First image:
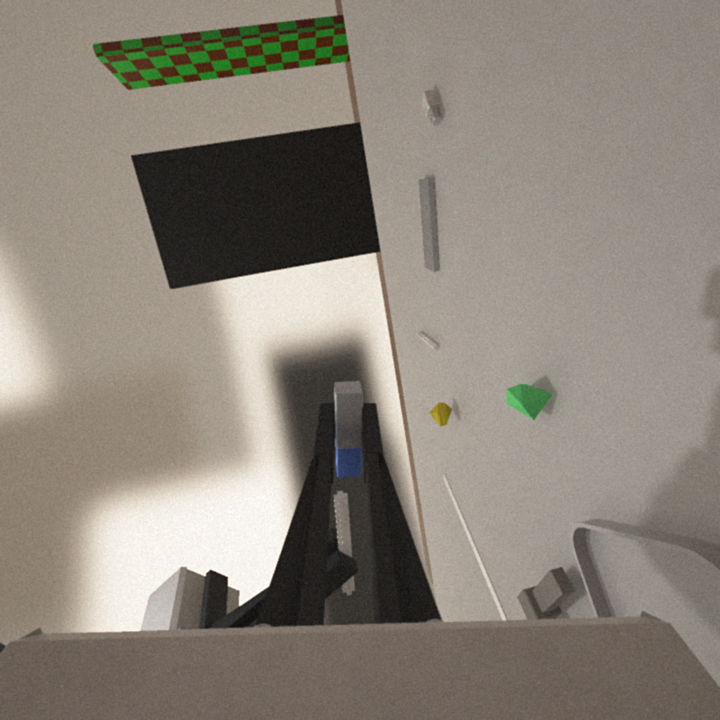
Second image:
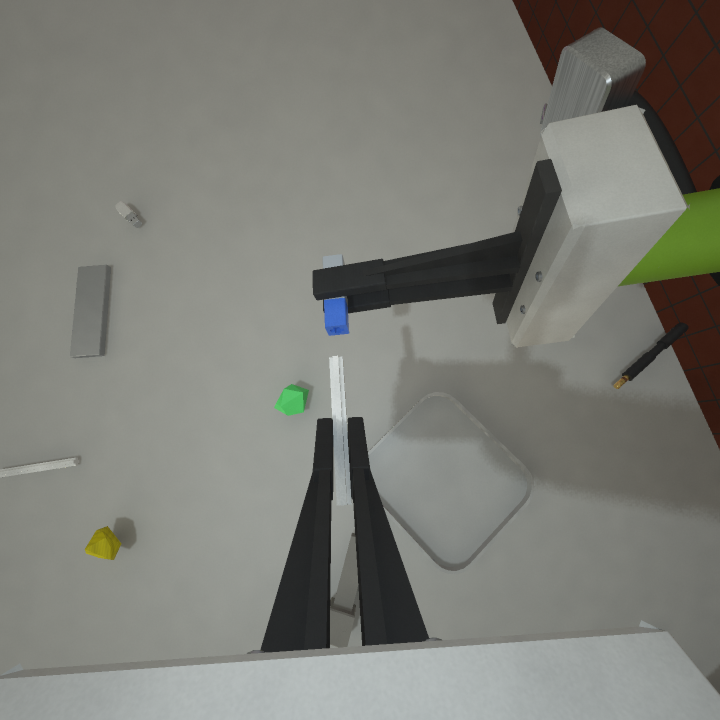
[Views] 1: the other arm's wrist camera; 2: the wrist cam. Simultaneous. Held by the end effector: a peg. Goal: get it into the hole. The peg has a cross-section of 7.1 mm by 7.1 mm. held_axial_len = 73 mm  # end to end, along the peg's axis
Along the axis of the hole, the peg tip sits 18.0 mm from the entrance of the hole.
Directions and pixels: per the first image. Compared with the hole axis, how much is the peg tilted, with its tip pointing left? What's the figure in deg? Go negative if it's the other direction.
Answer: +3

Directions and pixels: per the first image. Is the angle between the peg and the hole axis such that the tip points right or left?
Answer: Left

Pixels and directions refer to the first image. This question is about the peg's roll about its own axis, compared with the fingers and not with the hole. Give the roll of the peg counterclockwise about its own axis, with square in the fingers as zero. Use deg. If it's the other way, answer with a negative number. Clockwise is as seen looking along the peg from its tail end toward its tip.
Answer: +6

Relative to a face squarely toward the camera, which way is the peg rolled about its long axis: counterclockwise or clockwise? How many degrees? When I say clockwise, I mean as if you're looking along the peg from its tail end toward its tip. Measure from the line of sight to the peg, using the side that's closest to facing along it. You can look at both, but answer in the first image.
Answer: 3° clockwise

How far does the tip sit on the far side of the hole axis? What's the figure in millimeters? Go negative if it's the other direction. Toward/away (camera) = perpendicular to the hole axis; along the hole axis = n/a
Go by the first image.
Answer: 0

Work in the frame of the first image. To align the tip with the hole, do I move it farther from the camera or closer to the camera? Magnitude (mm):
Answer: 0 mm
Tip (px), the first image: [340, 495]
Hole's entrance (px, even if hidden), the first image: [348, 468]
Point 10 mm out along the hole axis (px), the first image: [348, 484]
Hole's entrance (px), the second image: [337, 330]
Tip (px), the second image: [336, 357]
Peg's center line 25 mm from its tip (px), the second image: [338, 404]
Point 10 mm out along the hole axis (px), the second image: [338, 346]
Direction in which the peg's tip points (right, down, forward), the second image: [-0.07, -0.95, 0.30]
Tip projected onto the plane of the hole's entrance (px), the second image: [334, 327]
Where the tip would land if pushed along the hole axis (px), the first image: [340, 468]
